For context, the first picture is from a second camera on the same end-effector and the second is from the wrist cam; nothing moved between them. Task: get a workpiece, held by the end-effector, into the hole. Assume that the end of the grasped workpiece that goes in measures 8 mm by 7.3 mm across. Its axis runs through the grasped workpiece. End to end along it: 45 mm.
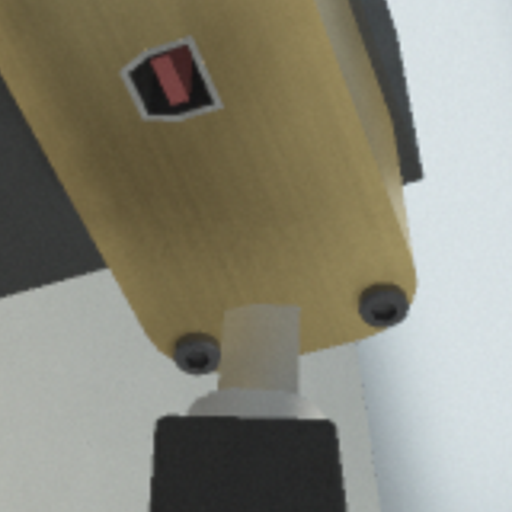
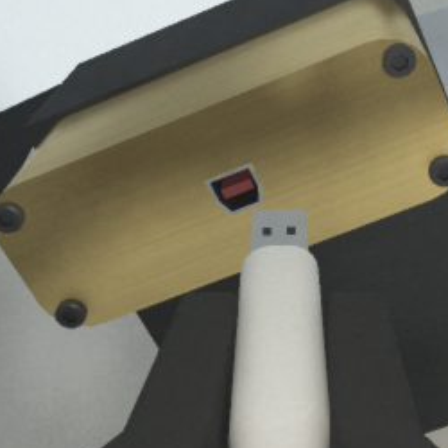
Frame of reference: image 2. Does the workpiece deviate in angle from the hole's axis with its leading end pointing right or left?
left
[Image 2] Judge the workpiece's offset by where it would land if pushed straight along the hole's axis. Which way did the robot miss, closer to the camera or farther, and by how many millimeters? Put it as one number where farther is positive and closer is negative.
-12.1 mm
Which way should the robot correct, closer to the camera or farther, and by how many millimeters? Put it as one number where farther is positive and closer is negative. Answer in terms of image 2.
+12.1 mm
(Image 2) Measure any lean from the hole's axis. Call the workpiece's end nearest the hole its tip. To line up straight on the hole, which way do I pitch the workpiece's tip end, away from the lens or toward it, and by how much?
Away from the lens, 2°
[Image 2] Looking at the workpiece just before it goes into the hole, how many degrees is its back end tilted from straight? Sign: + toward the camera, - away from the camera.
-2°
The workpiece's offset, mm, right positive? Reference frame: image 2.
8.1 mm
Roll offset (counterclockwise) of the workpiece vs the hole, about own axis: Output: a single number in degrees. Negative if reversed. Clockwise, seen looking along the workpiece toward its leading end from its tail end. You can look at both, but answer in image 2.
-23
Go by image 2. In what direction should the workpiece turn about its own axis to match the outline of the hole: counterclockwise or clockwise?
counterclockwise
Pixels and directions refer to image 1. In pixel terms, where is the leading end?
(260, 331)
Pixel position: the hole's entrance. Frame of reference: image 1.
(169, 84)
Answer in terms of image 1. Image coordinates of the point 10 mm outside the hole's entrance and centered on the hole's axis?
(163, 133)
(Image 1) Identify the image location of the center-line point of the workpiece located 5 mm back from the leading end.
(258, 369)
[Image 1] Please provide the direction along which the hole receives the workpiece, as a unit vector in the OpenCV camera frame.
[0.02, -0.56, 0.83]
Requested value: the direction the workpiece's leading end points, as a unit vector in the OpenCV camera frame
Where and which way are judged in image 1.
[0.06, -0.59, 0.81]
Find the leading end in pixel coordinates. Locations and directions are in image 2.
(279, 228)
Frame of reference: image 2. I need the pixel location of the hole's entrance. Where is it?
(237, 191)
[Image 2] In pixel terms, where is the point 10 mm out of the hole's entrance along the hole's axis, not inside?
(232, 219)
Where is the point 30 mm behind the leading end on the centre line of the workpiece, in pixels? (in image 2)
(280, 386)
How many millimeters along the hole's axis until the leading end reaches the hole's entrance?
29.8 mm
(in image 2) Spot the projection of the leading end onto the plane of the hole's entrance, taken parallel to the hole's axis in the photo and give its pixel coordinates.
(284, 141)
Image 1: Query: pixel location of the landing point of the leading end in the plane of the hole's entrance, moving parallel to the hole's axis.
(260, 157)
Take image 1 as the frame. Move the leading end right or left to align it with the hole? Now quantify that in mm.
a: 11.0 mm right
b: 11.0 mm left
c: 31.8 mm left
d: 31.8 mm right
b
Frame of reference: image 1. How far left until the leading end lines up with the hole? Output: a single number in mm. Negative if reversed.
11.0
